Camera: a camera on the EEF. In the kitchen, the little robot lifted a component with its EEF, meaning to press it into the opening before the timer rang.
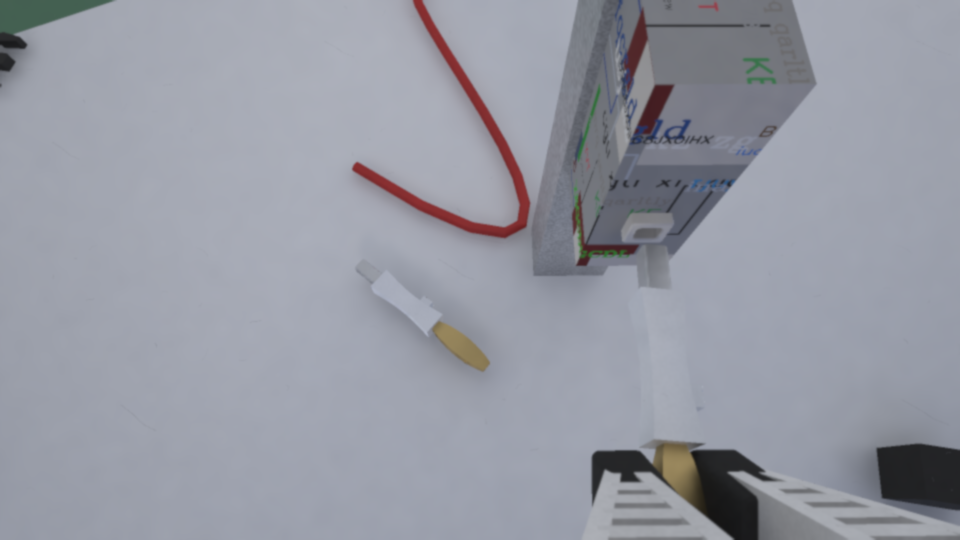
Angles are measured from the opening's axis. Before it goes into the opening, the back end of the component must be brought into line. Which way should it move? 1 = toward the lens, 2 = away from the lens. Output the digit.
2
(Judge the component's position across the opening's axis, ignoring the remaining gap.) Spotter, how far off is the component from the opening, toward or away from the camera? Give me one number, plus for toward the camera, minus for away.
+4.0 mm
